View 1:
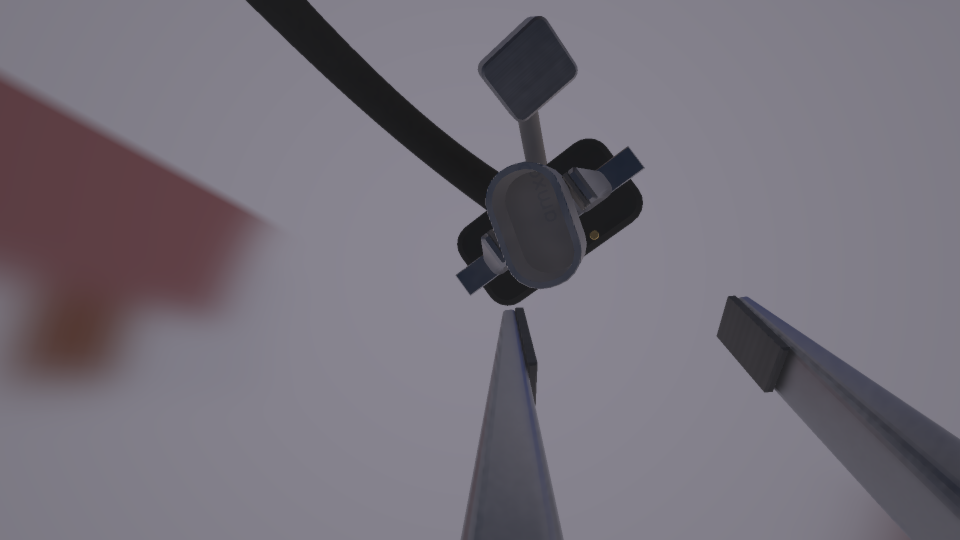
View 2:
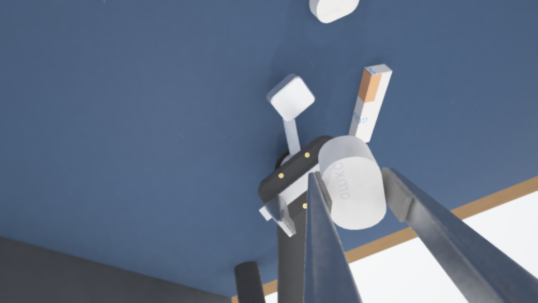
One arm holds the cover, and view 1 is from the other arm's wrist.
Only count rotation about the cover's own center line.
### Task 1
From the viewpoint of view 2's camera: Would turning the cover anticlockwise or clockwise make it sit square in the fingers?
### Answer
clockwise
